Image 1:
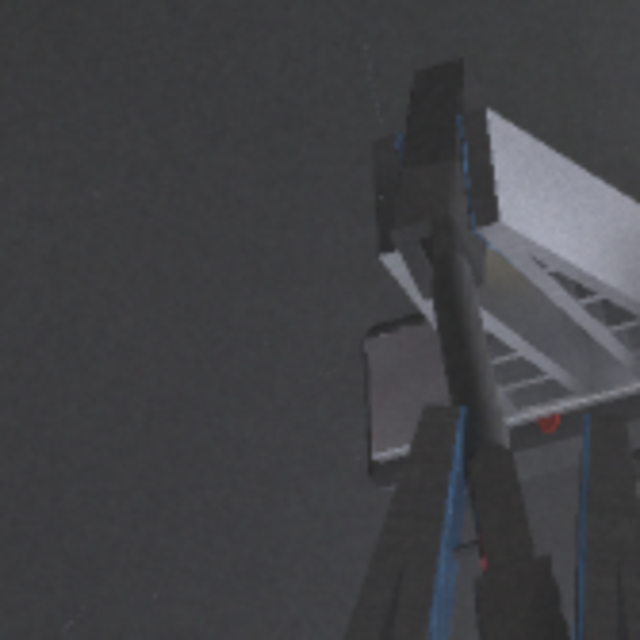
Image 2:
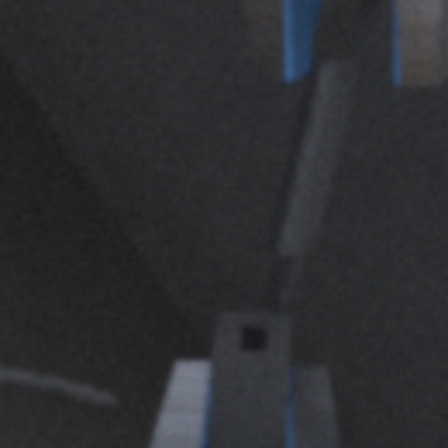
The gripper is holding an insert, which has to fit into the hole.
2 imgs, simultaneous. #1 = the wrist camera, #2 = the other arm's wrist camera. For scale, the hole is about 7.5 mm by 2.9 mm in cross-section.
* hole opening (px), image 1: [437, 258]
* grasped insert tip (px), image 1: [440, 233]
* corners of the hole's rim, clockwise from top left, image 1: [417, 241], [438, 235], [457, 274], [437, 280]
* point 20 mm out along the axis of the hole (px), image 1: [424, 392]
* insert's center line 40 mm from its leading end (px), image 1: [505, 549]
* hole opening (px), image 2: [252, 336]
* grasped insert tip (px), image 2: [278, 297]
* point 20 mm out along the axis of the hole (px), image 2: [259, 164]
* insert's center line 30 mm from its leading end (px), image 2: [334, 70]
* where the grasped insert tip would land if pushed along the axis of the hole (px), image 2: [277, 315]
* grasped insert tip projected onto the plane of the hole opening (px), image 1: [442, 221]
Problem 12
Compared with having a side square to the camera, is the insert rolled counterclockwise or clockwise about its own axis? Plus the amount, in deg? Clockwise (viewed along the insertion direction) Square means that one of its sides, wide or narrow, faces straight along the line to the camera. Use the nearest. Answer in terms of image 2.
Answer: Hard to tell from this view: probably between 21 deg clockwise and 8 deg counterclockwise. I'd look again from closer, or from another side.
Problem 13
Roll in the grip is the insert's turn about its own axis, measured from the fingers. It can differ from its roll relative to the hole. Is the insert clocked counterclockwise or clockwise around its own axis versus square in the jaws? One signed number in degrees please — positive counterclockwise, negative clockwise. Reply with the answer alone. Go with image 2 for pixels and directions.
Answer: 3
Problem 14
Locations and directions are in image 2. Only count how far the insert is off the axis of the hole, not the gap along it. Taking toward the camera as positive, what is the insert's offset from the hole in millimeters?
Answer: -5.9 mm
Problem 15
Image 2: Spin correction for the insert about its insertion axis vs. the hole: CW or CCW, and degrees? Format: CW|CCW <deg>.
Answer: CCW 16
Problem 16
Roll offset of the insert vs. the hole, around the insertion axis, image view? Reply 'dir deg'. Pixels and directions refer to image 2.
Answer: cw 16
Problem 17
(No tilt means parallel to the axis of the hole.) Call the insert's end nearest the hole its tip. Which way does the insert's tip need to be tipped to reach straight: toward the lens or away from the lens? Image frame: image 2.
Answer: Toward the lens, by 8°.
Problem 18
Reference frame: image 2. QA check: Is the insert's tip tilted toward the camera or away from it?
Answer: The tip is tilted 8° away from the camera.
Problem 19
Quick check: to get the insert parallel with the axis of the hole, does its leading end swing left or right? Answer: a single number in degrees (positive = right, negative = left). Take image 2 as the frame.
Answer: 11
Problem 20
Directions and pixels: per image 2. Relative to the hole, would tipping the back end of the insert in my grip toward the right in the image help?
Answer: No
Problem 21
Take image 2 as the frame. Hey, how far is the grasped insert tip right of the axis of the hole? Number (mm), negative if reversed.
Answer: 3.0
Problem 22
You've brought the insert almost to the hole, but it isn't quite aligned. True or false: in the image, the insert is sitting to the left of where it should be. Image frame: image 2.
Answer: False
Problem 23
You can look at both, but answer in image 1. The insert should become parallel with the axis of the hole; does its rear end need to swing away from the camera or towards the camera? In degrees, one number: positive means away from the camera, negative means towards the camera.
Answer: -3
